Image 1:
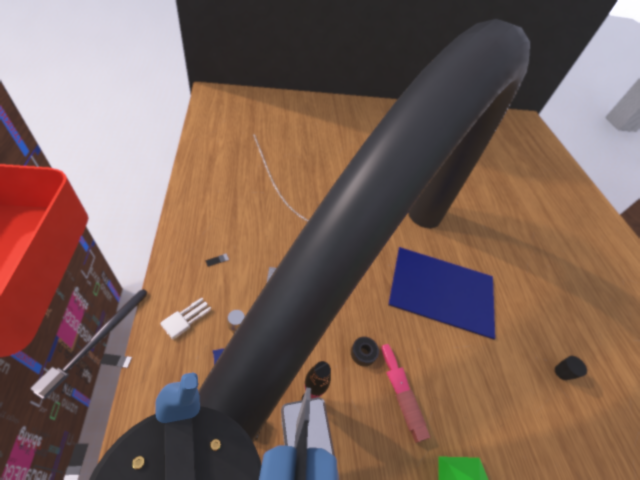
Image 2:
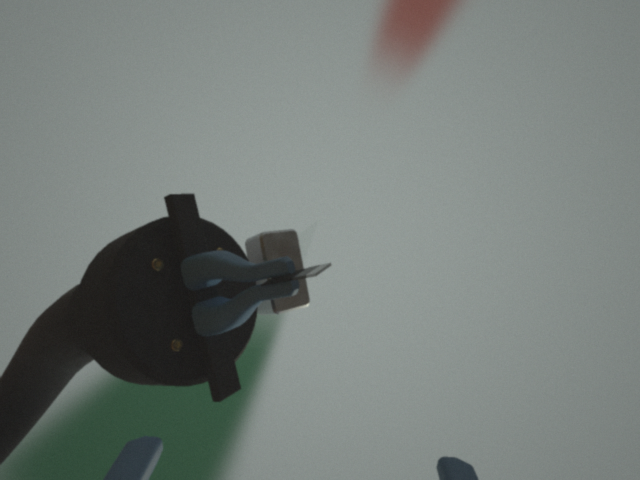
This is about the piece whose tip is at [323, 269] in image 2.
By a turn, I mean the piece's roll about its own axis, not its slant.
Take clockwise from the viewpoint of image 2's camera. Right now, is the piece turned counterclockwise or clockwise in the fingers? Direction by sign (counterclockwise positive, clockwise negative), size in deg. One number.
11
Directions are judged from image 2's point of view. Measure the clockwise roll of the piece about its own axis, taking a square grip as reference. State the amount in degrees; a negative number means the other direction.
-11
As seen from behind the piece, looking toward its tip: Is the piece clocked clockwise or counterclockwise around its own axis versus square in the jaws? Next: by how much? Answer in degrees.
11° clockwise
